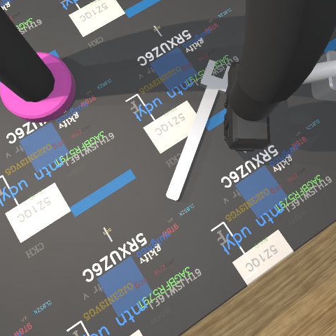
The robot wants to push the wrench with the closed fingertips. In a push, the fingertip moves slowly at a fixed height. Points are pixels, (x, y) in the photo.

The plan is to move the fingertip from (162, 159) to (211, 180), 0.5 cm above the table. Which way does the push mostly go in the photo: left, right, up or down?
right

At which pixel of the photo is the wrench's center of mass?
(199, 122)

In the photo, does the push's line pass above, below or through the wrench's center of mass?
Below it

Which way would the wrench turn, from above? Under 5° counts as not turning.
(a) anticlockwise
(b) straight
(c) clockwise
a
